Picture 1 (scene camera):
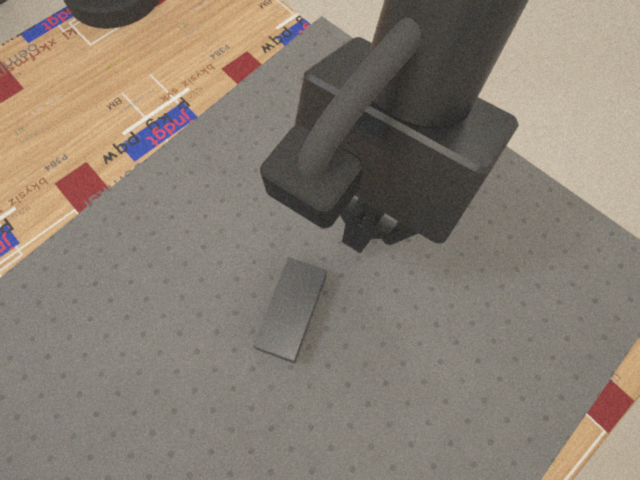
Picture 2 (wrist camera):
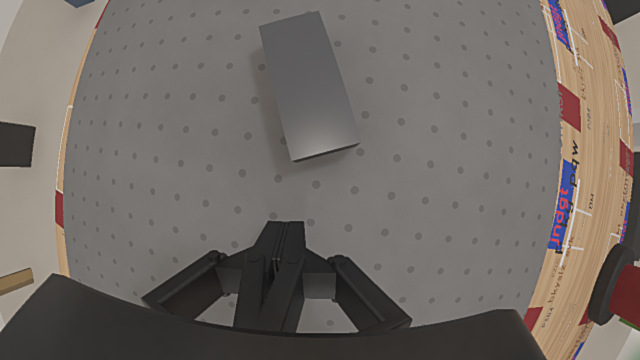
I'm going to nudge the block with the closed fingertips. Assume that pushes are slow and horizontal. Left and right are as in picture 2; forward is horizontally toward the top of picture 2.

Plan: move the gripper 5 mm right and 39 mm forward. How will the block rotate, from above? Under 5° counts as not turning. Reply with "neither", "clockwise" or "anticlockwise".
neither
